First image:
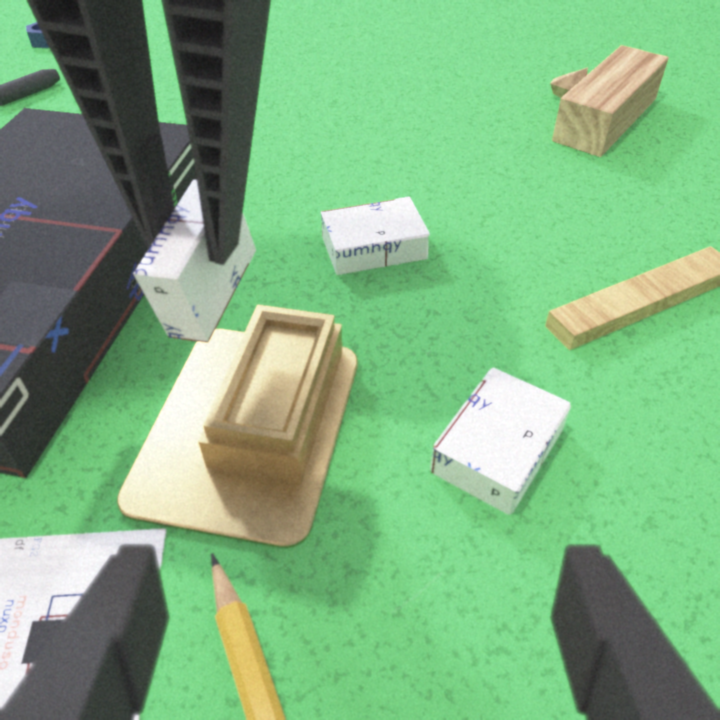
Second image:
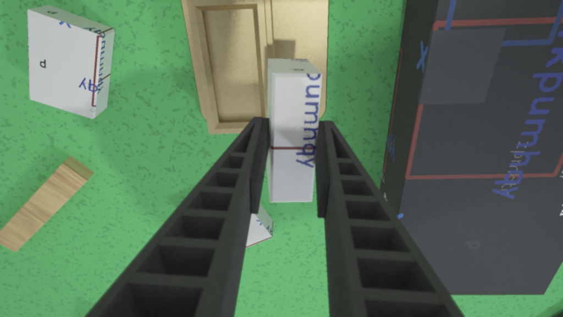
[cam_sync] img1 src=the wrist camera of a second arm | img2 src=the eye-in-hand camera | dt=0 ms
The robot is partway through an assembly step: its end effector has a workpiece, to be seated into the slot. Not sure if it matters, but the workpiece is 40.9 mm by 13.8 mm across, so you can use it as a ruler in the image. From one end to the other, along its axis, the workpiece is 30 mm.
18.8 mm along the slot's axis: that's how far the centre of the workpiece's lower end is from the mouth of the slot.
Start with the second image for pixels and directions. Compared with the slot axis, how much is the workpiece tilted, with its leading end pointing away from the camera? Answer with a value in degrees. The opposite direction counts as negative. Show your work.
Leading end at (285, 114)
20 mm back along its center line: (290, 132)
If it were straight, that would be at (284, 139)
The difference has a component of 7.5 px closer to the camera
At about 2.78 px/mm, that's 7.5 / 2.78 = 2.7 mm
Its back end leans asin(2.7 / 20) = 8° that way, so its leading end points farther from the camera
Answer: 8
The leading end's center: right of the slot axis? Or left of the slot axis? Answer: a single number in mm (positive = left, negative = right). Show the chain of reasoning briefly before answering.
Leading end at (285, 114), slot at (233, 72)
Gap along the axis ≈ 18.8 mm
Pushed straight in, it lands at (285, 96)
Its miss has a component of 56.2 px right
Scale that way ≈ 2.42 px/mm
Offset = 56.2 / 2.42 = 23.2 mm
Answer: -23.2
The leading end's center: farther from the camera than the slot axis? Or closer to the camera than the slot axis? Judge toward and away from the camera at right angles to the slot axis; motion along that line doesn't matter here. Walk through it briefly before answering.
The second image: leading end at (285, 114), slot at (233, 72)
The first image: leading end at (215, 293), slot at (273, 366)
Let g be the gap along the axis, d the offset away from the second image's camera, and s the offset to the right in the second image
s ≈ 23.2 mm
In the second image it looks 4.9 mm out along the axis: 0.33 g + 0.92 d - 0.23 s = 4.9
In the first image it looks 26.2 mm out along the axis: 0.68 g + 0.56 d + 0.47 s = 26.2
Solving: g = 18.9 mm, d = 4.3 mm
Answer: Farther
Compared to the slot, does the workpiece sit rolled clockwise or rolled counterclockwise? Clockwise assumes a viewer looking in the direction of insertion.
Clockwise
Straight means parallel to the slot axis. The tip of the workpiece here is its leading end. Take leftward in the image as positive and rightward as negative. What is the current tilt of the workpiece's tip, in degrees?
4°
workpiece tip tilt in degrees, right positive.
-4
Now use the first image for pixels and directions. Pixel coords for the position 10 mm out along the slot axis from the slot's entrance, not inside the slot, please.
(269, 345)
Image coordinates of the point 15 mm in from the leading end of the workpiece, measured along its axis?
(200, 260)
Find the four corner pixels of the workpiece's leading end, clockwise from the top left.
(221, 250), (253, 253), (207, 342), (173, 337)
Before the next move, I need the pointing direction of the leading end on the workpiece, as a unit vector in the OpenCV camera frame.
[0.13, 0.61, 0.78]
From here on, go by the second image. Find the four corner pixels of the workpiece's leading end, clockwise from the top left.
(270, 60), (304, 60), (298, 161), (268, 162)
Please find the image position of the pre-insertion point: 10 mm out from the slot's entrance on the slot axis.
(229, 80)
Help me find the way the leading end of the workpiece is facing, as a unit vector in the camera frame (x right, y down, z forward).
[-0.08, -0.41, 0.91]
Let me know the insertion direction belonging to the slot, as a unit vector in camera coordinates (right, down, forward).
[0.02, -0.52, 0.86]
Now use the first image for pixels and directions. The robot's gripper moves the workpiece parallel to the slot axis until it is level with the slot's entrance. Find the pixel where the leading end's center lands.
(224, 334)
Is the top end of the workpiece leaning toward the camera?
Yes
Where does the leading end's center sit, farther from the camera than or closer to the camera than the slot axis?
Farther
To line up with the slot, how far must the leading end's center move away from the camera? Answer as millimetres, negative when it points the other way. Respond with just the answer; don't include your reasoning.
-19.0
